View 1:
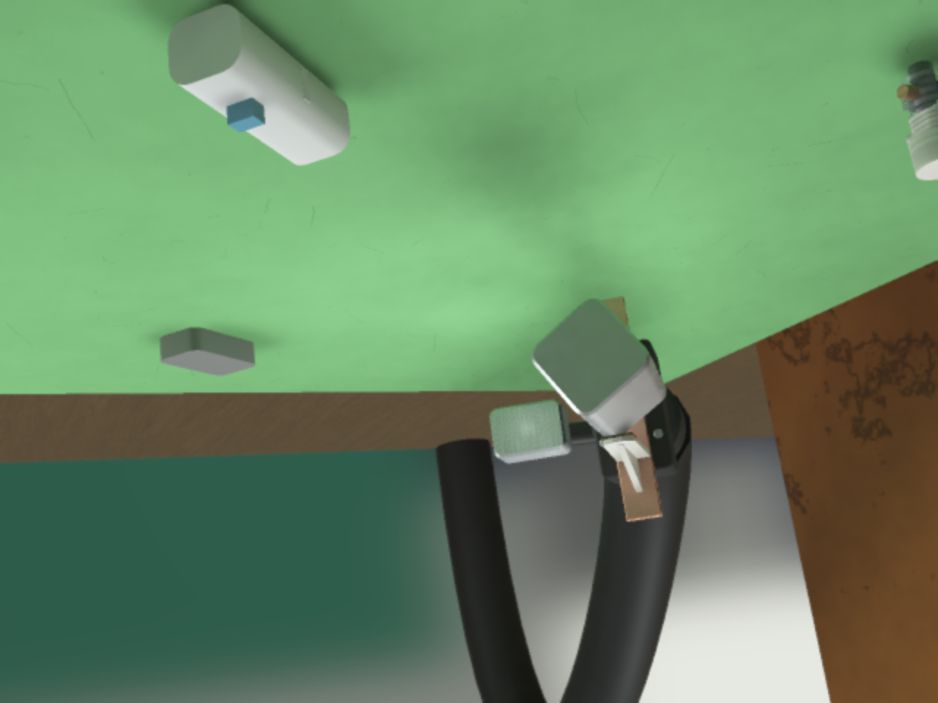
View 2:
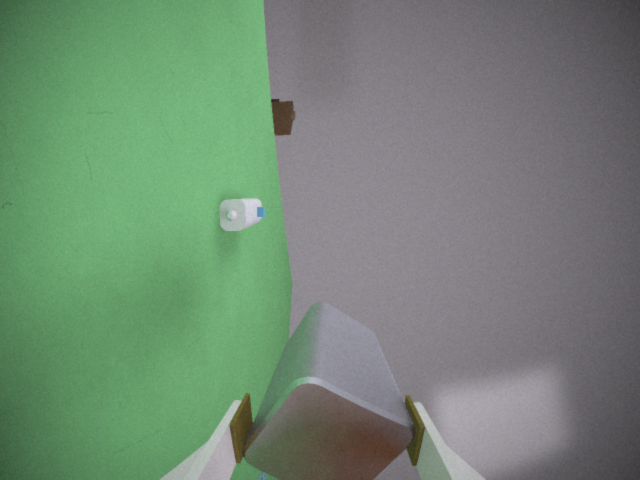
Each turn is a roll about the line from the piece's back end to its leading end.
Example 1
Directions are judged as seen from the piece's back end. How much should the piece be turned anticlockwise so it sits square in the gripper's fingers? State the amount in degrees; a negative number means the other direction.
+31
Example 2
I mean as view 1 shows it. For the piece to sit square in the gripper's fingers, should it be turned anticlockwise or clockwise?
Clockwise
